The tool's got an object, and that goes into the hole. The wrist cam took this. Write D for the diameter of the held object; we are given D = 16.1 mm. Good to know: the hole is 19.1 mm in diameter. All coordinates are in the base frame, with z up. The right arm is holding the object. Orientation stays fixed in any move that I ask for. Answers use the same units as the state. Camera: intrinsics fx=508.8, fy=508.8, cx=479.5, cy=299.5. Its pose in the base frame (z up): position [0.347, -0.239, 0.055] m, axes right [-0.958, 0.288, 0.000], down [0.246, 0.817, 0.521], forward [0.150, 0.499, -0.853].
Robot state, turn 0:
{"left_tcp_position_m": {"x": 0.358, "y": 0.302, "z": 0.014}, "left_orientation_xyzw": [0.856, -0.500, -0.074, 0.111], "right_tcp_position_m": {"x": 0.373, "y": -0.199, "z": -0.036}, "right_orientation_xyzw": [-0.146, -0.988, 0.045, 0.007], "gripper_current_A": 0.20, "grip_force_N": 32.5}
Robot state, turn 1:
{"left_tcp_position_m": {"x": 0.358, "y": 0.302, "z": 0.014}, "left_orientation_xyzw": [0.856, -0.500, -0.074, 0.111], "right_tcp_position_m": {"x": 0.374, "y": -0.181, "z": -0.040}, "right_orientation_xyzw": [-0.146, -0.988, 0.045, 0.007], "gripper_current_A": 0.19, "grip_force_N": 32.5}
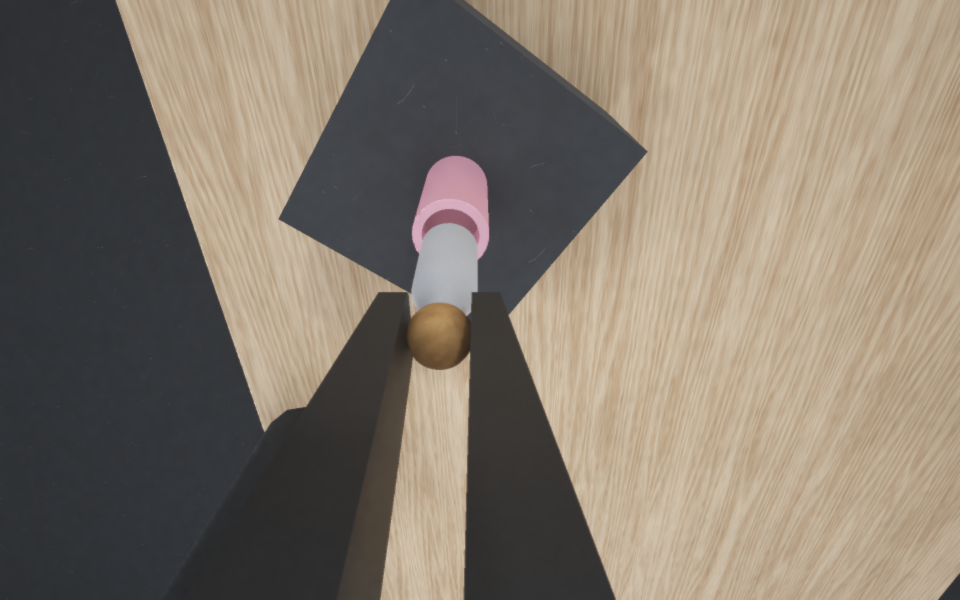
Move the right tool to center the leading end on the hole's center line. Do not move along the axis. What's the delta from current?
{"x": 0.003, "y": 0.005, "z": 0.000}
